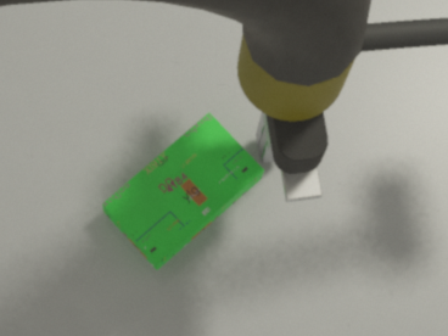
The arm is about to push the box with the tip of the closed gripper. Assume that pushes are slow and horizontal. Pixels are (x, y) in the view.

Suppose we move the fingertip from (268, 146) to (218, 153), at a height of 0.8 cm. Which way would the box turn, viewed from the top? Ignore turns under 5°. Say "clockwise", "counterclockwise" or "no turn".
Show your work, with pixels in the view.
In the view, it goes mostly left.
The center of mass is at (183, 191).
The push's line passes above the center of mass.
Pushing left, above the center of mass, turns it counterclockwise.
Answer: counterclockwise
